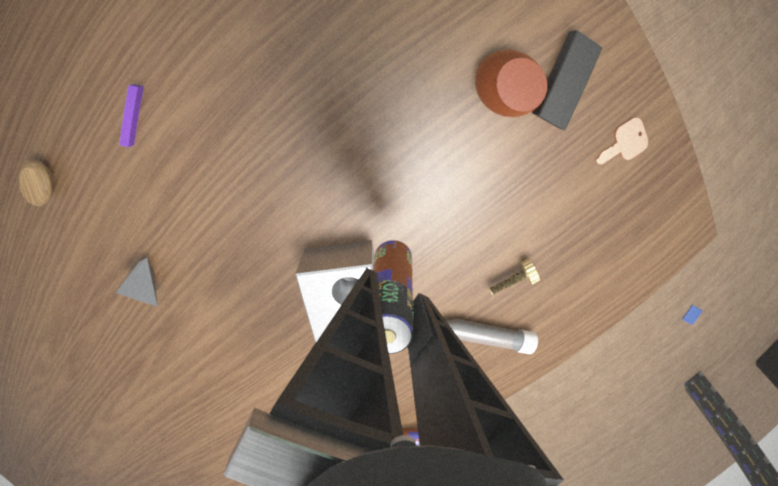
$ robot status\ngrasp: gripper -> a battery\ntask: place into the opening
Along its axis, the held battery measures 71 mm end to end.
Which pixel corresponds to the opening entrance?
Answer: [349, 292]
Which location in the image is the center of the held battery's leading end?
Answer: [393, 256]
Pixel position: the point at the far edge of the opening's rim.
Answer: [349, 307]
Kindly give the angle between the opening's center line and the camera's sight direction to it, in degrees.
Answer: 33°
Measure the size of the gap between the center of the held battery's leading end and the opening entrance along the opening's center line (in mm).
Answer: 16.2 mm
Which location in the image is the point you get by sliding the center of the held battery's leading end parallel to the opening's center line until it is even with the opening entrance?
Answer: [392, 244]
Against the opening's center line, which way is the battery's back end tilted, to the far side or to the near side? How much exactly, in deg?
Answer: 0°
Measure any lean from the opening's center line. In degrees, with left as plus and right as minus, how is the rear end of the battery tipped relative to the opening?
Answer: +5°
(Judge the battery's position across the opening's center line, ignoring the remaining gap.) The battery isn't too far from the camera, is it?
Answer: No, it isn't.
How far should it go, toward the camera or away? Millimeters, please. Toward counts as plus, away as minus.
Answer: -34.4 mm
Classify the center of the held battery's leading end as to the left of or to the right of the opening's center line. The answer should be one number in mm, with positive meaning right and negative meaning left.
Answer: 25.9
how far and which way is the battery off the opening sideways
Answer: 25.9 mm right
